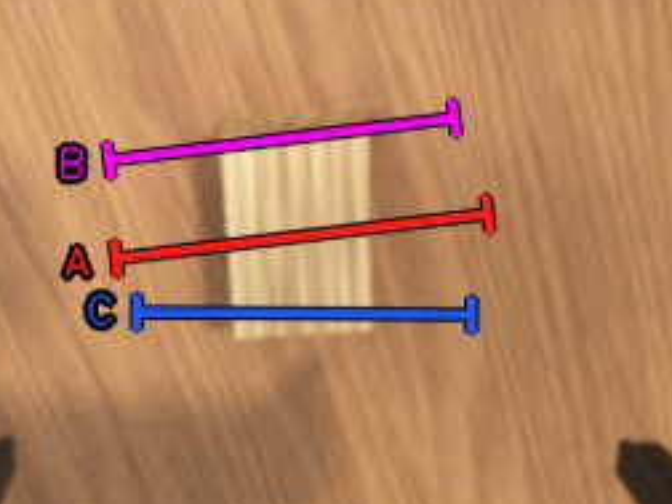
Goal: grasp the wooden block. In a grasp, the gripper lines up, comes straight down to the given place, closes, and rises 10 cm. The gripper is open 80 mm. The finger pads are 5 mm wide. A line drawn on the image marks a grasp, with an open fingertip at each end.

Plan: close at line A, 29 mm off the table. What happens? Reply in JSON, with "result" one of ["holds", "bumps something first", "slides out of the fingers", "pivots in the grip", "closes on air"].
{"result": "closes on air"}
